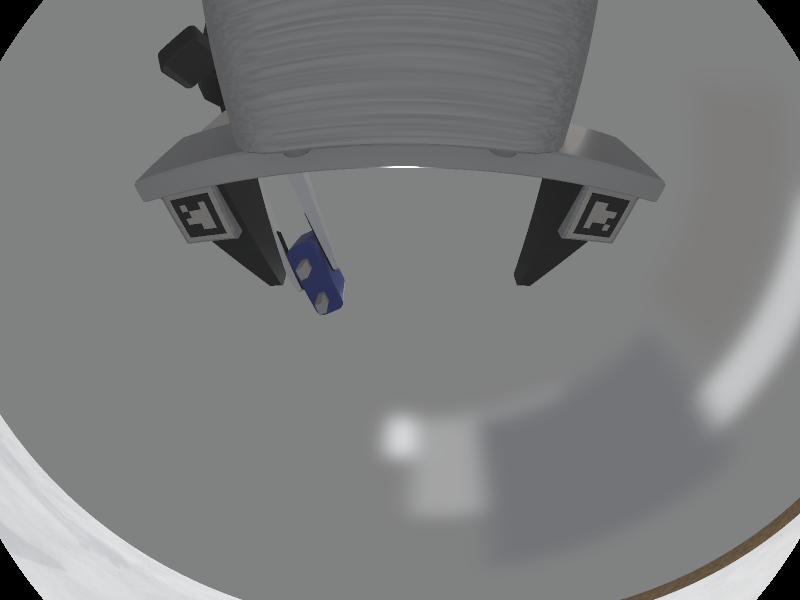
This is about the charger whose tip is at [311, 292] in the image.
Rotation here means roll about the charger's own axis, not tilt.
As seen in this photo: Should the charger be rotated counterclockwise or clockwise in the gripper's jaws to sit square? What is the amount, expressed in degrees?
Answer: 8 degrees counterclockwise
